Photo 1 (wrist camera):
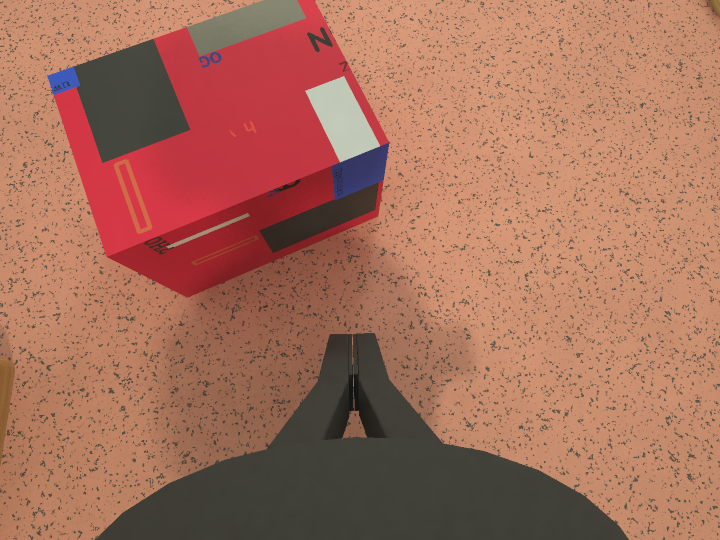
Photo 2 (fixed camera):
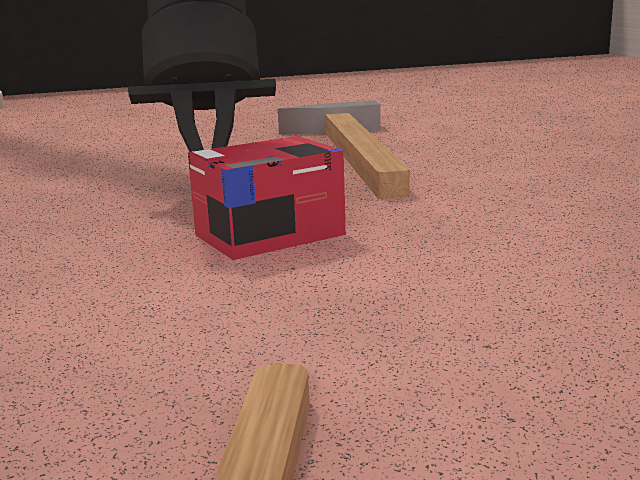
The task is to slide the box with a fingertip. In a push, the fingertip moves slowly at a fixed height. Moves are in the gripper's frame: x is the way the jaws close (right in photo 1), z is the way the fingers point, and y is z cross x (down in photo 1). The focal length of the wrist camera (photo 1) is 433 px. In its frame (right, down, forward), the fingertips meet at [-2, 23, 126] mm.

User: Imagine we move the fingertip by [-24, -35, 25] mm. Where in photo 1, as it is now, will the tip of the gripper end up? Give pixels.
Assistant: [273, 213]

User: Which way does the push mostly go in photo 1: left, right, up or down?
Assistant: up

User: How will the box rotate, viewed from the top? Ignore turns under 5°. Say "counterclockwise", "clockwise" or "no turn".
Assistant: no turn
